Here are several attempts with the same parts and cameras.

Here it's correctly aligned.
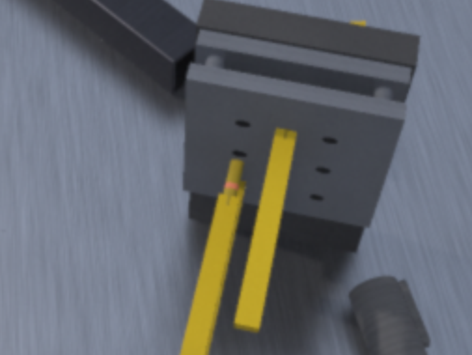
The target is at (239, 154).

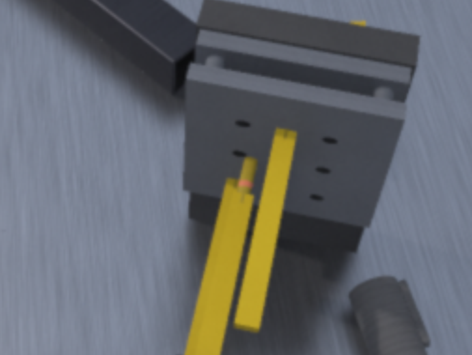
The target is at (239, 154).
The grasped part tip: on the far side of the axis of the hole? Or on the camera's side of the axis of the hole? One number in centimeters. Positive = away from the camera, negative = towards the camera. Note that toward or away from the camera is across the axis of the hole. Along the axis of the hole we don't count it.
-0.18
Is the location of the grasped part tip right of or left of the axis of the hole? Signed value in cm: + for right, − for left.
+0.34
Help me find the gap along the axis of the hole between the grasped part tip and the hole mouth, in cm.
0.21 cm

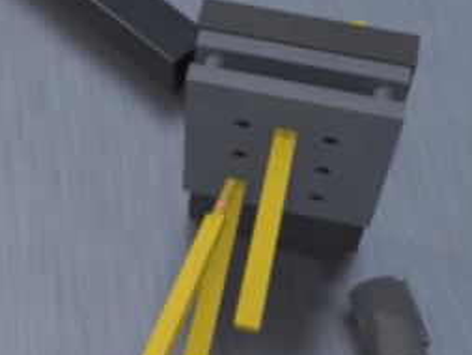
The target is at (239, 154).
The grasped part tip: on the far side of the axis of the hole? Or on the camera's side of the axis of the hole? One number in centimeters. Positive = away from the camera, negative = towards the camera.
-0.20
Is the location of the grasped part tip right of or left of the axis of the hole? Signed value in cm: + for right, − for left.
0.00
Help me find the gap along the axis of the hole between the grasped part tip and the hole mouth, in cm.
1.03 cm

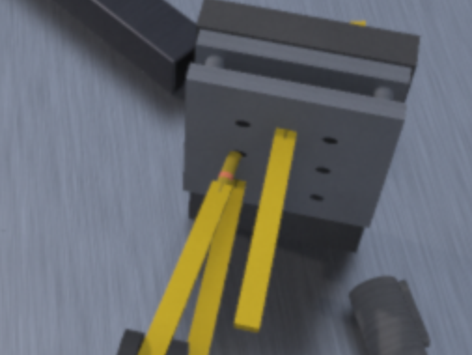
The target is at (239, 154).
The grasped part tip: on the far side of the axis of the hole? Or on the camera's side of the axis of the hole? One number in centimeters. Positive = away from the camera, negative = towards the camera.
0.00
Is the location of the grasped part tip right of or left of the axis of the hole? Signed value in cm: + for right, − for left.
-0.11
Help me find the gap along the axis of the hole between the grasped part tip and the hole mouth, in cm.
0.04 cm

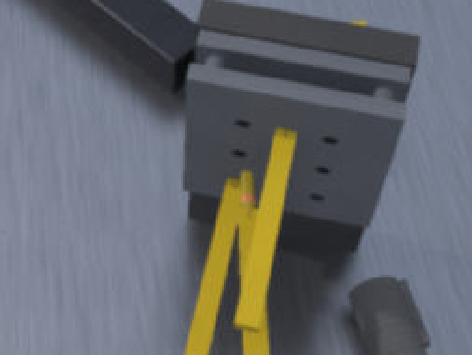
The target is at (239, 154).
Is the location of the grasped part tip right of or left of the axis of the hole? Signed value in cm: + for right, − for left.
+0.31
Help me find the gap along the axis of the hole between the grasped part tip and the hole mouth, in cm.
0.57 cm

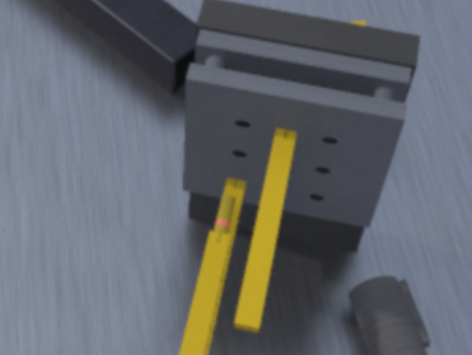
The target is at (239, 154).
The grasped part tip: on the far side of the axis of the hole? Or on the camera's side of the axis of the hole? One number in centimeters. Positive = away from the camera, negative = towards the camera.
+0.01
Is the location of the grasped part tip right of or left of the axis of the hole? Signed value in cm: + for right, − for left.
-0.01
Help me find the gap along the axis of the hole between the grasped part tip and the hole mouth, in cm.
1.41 cm

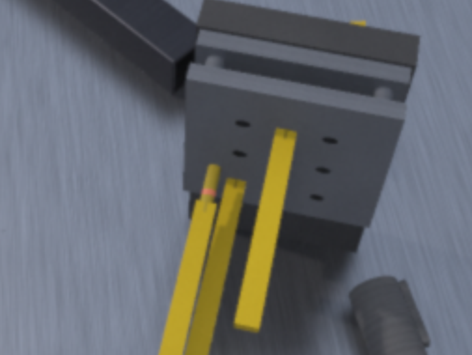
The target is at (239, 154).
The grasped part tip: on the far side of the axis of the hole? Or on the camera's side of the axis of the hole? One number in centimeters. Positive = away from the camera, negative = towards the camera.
+0.49
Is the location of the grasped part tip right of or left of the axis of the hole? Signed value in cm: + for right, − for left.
-0.57
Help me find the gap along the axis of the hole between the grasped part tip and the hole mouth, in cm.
0.27 cm
